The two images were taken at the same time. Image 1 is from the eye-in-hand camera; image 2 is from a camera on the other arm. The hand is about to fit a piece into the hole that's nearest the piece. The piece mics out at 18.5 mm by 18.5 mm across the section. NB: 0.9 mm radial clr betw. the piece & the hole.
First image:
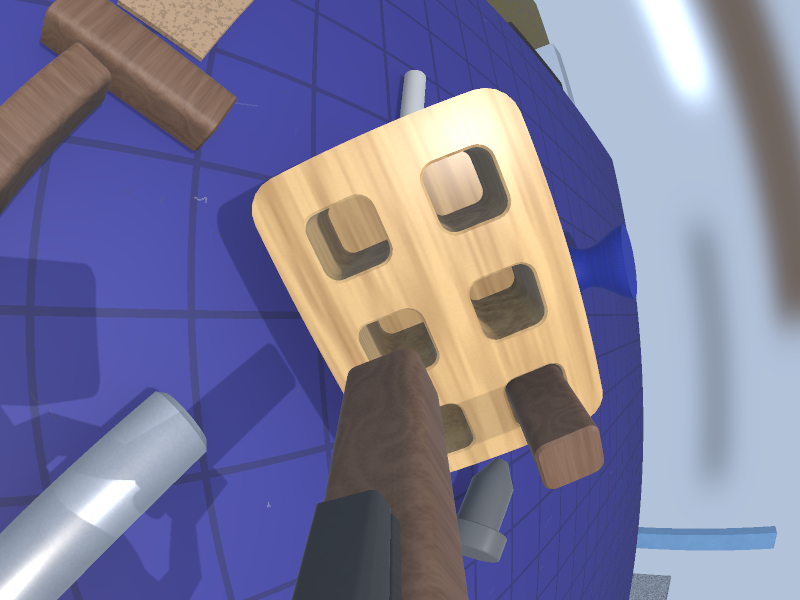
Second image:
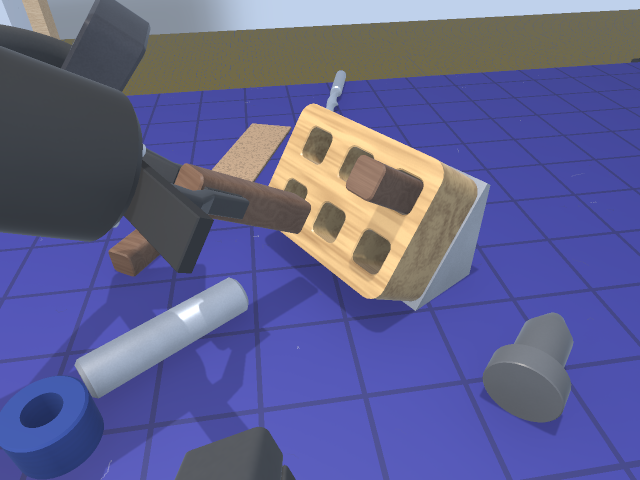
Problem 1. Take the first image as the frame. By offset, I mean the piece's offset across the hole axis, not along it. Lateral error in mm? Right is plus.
-1 mm
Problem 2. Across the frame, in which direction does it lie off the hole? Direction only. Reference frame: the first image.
left
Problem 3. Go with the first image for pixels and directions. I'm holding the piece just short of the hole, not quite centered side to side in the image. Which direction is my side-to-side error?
Leftward.
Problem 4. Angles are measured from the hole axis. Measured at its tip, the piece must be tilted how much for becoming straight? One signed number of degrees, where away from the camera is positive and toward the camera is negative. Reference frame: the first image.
+2.3°
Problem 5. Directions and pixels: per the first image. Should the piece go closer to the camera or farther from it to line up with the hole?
Farther
